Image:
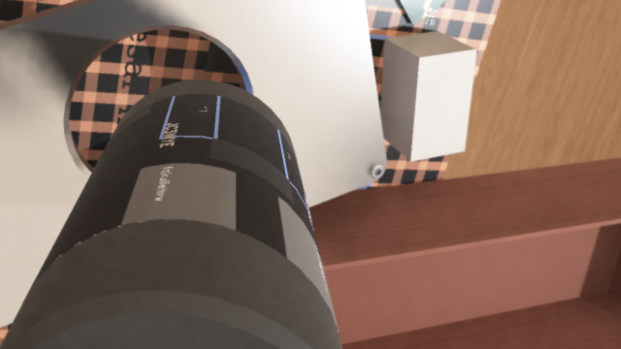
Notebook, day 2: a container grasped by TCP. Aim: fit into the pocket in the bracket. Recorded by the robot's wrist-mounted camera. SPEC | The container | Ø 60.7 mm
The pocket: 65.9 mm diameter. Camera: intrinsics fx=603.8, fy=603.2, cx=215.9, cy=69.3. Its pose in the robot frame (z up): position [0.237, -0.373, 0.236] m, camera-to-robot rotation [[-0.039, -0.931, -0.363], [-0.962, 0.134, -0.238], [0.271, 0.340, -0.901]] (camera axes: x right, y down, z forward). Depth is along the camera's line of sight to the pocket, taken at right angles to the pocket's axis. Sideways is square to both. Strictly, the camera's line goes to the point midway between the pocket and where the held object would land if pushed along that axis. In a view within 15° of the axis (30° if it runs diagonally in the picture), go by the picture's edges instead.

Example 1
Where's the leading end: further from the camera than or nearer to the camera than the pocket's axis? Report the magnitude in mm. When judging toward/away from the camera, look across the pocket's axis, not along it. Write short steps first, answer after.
Leading end at [201, 168], pocket at [163, 118]
Gap along the axis ≈ 30.3 mm
Pushed straight in, it lands at [180, 128]
Its miss has a component of 16.6 px further from the camera
Scale that way ≈ 2.43 px/mm
Offset = 16.6 / 2.43 = 6.8 mm
Answer: 6.8 mm further

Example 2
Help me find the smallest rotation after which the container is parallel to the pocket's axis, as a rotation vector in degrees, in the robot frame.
[17, -6, 0]

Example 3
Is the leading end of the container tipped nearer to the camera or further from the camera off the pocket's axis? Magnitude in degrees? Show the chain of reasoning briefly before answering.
Leading end at [201, 168]
50 mm back along its center line: [190, 255]
If it were straight, that would be at [251, 266]
The difference has a component of 31.3 px nearer to the camera
At about 3.2 px/mm, that's 31.3 / 3.2 = 9.8 mm
Its rear end leans asin(9.8 / 50) = 11° that way, so its leading end points further from the camera
Answer: 11° further

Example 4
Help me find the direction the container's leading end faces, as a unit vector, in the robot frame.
[-0.10, -0.29, -0.95]

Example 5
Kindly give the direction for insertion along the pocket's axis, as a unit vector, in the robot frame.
[0.00, 0.00, -1.00]

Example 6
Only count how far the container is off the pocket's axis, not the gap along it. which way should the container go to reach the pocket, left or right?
left

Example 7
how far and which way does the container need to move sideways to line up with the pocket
4.3 mm left

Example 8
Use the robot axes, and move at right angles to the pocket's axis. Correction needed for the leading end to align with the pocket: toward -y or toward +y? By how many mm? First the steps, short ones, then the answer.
Move to the right ≈ -4.3 mm, along [0.33, -0.94, 0.00]
Move further from the camera ≈ -6.8 mm, along [-0.94, -0.33, 0.00]
y: -4.3 × -0.94 + -6.8 × -0.33 = 6.3 mm
Answer: 6.3 mm +y

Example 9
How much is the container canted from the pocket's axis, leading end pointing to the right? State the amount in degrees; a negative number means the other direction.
14

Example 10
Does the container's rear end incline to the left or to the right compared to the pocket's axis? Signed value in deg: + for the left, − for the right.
14

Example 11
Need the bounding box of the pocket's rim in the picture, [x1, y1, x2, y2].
[69, 31, 249, 197]

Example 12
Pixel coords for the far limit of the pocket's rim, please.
[196, 186]

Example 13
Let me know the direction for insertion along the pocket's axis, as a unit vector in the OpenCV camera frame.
[-0.27, -0.34, 0.90]

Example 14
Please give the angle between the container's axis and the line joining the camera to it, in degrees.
25

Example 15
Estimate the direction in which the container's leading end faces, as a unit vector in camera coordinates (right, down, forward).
[0.03, -0.27, 0.96]

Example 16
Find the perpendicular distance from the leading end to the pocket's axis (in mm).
8.1
